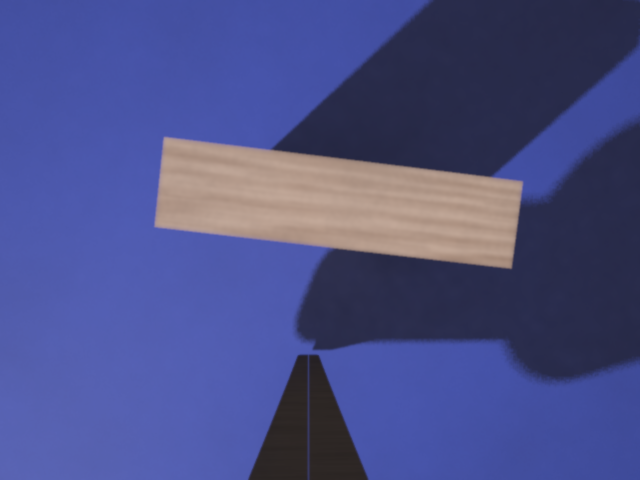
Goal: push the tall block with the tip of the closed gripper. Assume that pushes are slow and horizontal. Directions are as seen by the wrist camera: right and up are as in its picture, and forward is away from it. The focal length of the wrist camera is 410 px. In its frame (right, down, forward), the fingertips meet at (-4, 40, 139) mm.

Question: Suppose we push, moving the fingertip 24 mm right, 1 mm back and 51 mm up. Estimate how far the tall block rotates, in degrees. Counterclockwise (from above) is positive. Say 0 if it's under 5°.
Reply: 25

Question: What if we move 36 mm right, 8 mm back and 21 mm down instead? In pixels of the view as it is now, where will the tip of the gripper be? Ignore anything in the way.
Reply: (420, 432)

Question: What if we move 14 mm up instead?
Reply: (308, 316)

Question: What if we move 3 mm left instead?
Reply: (300, 359)

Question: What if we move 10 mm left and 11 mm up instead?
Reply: (280, 325)

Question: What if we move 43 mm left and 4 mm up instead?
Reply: (181, 348)
